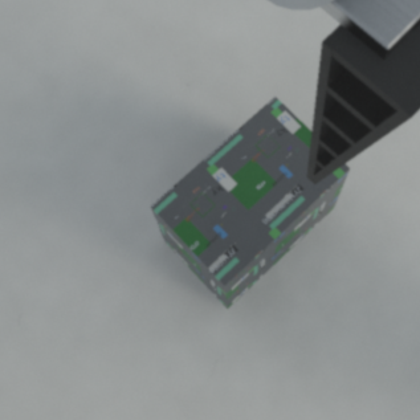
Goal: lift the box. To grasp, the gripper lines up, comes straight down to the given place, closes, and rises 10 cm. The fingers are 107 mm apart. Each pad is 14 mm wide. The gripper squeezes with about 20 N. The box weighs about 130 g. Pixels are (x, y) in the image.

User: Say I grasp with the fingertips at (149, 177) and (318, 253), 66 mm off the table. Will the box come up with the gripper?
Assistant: Yes
